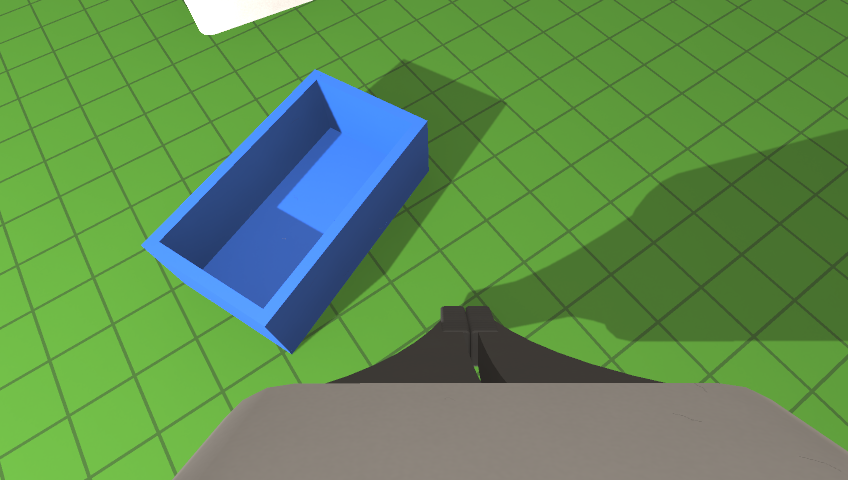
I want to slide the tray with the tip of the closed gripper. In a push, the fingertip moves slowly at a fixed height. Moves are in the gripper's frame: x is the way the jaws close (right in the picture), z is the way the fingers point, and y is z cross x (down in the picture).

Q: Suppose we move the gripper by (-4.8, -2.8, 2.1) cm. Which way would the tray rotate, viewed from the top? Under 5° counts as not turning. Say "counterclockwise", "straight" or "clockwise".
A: straight
